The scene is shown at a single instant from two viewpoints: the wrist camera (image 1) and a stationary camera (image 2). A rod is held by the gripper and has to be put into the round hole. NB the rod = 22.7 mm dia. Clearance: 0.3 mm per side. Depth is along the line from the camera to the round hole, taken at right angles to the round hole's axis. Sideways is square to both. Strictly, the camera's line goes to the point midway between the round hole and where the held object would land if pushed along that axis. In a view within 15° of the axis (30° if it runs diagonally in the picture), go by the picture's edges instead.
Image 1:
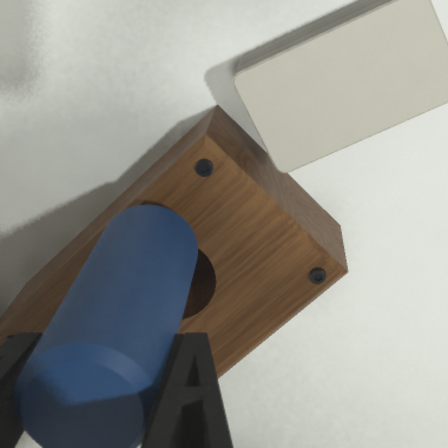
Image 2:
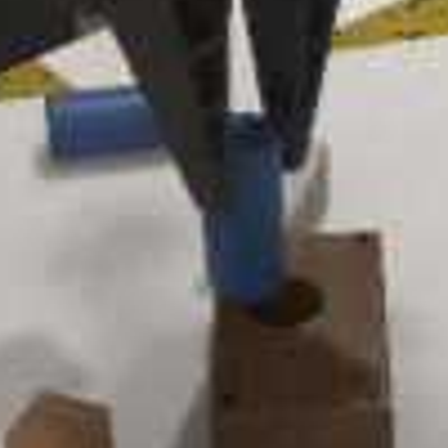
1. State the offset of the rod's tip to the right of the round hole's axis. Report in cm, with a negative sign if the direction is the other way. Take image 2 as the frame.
-1.03

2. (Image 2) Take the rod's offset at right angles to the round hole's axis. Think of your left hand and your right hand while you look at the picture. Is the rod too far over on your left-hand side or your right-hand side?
It's too far over on the left-hand side.

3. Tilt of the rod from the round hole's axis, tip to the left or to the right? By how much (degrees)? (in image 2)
Left, 1 deg

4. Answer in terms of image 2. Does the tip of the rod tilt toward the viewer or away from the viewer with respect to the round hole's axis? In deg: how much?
Toward, 1 deg

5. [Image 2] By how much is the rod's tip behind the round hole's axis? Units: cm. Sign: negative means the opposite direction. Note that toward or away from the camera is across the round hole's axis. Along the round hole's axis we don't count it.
+0.63

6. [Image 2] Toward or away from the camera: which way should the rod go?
Toward the camera
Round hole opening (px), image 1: x=169, y=280
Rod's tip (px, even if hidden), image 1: x=151, y=245
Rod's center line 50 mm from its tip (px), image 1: x=88, y=398
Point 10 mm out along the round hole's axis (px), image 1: x=161, y=303
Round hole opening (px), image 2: x=283, y=301
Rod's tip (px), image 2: x=247, y=279
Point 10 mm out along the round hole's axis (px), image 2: x=282, y=274
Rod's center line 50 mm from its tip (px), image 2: x=240, y=139
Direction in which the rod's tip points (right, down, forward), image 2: [-0.01, 0.81, 0.59]
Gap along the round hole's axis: 0.37 cm
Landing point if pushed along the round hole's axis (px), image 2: x=247, y=289
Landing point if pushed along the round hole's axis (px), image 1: x=154, y=237
